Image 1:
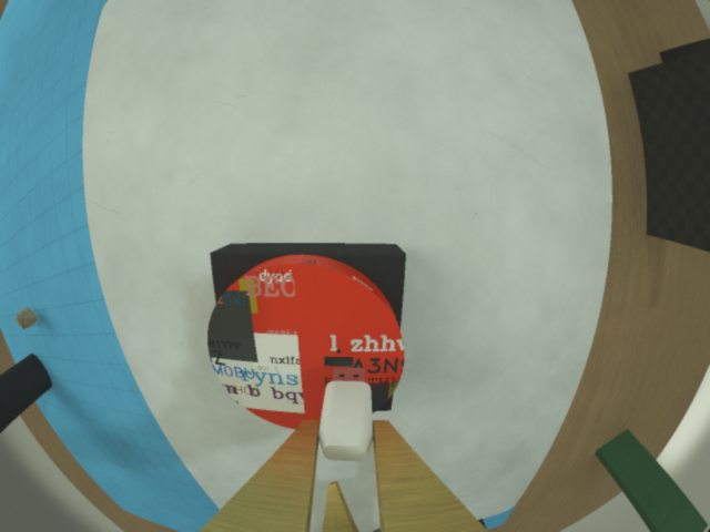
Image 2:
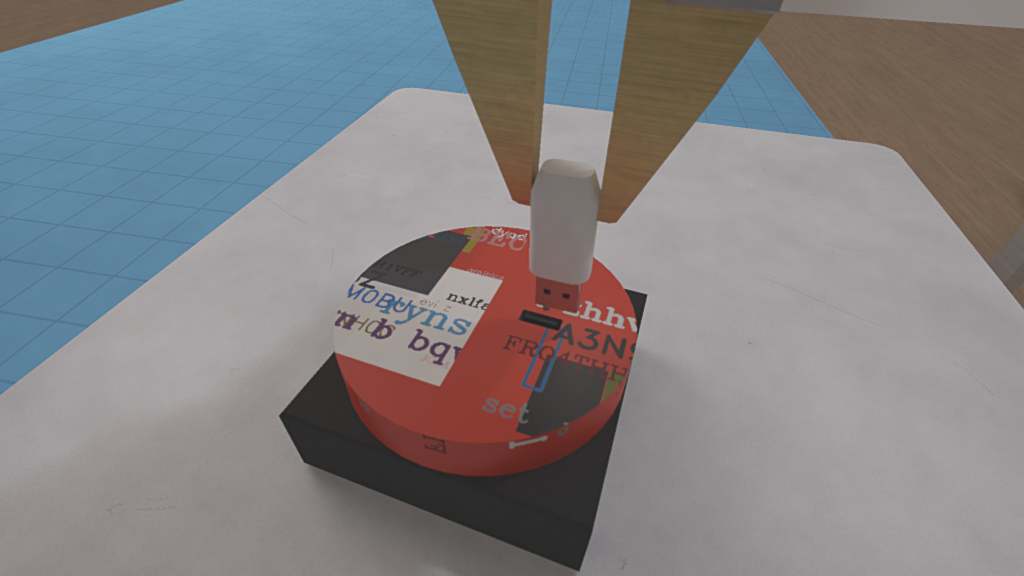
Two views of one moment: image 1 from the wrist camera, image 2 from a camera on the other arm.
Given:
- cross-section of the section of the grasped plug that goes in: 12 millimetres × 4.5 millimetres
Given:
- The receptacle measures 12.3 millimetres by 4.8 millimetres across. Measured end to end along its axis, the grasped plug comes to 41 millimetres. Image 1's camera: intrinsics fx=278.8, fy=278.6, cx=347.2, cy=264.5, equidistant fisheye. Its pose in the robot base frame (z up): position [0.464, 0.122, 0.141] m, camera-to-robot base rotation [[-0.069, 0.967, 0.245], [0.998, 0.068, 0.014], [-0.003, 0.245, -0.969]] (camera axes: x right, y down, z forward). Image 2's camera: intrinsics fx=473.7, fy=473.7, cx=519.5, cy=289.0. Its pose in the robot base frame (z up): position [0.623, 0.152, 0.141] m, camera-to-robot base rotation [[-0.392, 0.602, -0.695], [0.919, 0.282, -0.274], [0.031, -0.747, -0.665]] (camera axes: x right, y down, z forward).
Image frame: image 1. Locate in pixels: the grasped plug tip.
(349, 371)
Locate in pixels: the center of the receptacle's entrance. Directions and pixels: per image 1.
(338, 361)
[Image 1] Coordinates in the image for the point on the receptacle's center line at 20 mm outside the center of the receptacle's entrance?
(336, 392)
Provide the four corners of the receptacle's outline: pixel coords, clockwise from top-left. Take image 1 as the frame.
(323, 356), (353, 356), (353, 366), (324, 365)
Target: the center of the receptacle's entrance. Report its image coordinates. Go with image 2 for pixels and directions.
(540, 319)
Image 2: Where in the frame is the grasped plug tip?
(557, 304)
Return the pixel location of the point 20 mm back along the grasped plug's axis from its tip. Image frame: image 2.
(562, 245)
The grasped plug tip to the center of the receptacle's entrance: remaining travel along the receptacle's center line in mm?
7.6 mm
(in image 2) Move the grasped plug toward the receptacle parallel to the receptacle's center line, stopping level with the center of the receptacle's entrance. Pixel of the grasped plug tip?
(555, 323)
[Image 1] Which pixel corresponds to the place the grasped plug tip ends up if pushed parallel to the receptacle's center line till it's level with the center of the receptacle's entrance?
(349, 361)
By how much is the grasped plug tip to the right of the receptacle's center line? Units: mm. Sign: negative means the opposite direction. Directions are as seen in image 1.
4.4
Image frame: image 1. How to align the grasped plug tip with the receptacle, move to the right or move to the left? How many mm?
4.4 mm left
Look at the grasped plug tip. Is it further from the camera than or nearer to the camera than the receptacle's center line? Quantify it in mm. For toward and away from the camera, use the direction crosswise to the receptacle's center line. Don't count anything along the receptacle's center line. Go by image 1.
0.3 mm nearer
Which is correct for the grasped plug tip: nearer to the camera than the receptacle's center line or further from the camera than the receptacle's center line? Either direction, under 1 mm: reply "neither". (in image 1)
neither
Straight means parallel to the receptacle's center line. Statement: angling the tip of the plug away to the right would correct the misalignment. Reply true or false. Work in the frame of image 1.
false
